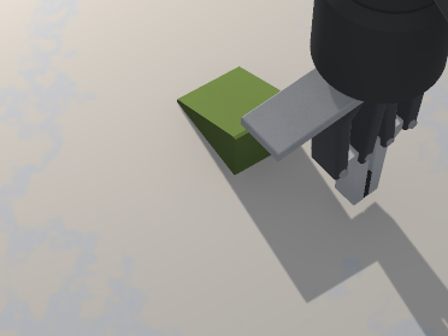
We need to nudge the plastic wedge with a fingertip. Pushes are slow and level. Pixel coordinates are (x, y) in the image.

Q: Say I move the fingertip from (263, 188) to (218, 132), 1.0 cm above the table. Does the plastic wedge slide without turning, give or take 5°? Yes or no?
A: No
